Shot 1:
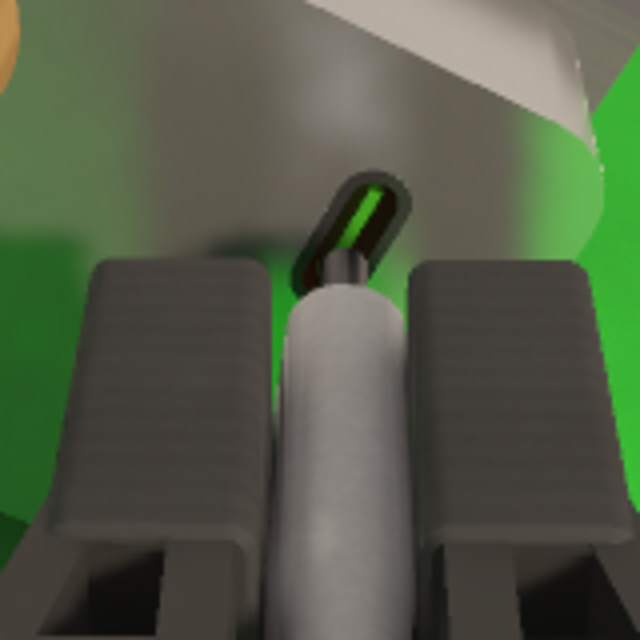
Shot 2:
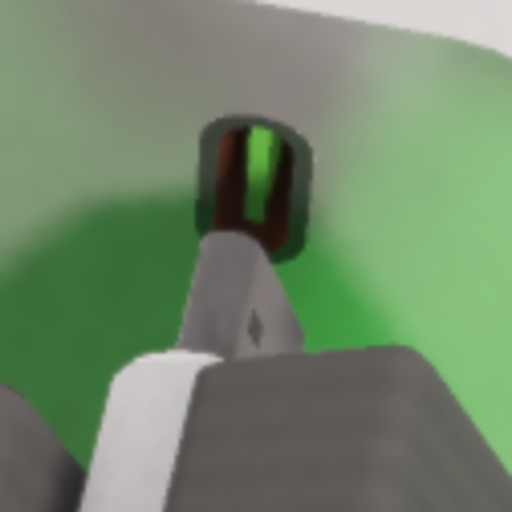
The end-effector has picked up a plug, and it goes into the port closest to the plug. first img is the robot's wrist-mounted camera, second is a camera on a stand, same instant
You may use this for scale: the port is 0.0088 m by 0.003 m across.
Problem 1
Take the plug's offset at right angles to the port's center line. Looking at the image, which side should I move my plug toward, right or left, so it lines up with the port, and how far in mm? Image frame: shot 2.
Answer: Left, 1 mm

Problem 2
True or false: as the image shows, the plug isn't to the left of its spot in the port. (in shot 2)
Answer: True

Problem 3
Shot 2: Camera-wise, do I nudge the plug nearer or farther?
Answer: nearer

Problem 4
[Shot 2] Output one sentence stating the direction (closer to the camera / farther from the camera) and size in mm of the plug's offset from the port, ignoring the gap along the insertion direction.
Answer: The plug is 3 mm farther from the camera.

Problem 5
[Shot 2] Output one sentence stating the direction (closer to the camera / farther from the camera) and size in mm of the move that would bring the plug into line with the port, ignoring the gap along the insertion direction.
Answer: Move it 3 mm closer to the camera.

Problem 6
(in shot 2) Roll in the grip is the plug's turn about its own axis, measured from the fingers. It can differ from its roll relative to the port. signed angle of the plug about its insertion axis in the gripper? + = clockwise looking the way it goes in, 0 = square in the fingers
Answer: +8°

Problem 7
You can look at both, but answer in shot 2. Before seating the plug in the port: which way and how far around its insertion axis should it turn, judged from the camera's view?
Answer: clockwise 20°

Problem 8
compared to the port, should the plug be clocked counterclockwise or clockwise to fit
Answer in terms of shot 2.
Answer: clockwise

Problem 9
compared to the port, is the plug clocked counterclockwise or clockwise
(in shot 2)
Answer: counterclockwise
